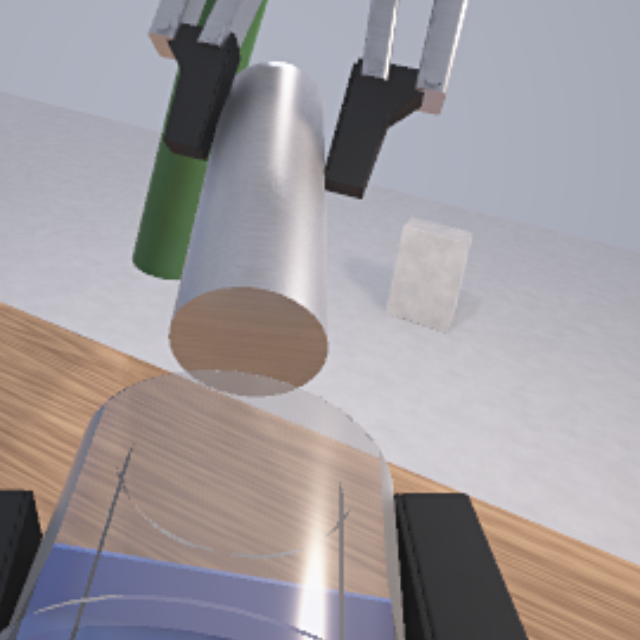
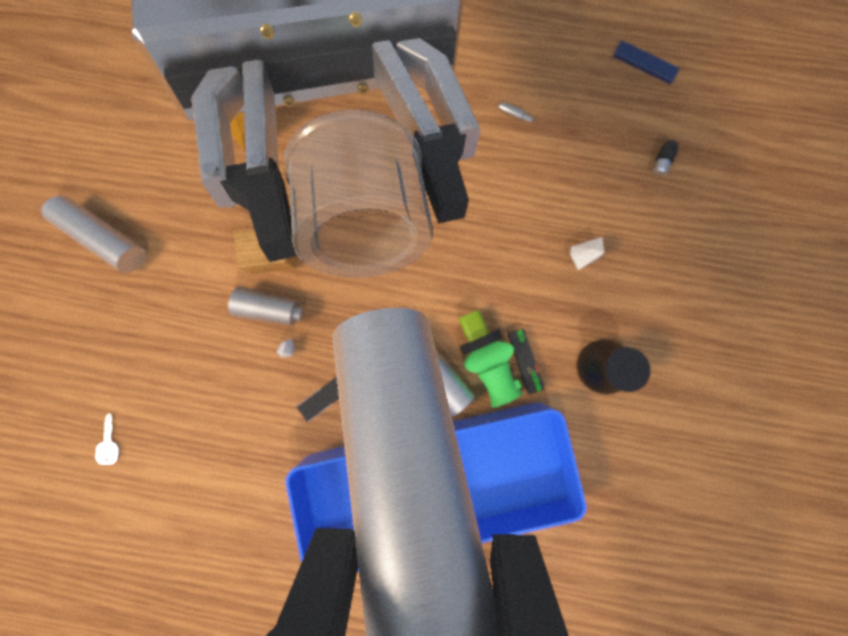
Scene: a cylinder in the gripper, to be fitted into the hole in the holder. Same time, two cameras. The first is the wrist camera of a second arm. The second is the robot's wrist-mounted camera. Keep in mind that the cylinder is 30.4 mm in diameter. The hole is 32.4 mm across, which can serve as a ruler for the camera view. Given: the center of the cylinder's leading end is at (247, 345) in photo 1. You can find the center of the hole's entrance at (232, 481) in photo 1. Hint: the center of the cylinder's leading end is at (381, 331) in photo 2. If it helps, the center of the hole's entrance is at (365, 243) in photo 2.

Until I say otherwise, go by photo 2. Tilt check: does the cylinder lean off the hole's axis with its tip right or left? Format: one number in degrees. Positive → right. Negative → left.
-2
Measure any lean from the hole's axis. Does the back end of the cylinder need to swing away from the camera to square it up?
Yes
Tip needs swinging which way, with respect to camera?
Toward the camera.
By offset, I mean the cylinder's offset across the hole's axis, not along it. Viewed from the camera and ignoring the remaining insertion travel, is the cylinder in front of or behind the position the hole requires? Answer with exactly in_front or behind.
behind
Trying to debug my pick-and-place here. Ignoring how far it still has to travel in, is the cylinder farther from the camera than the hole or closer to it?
Farther
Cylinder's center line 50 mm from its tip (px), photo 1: (264, 188)
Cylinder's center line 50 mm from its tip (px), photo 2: (412, 505)
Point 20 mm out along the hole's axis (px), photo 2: (372, 297)
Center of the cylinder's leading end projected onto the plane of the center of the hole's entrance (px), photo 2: (370, 248)
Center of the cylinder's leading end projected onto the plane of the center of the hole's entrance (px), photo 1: (223, 494)
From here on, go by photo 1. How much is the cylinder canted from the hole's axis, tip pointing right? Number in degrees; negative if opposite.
2
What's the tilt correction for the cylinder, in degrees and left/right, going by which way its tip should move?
2° left
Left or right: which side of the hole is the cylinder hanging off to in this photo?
left
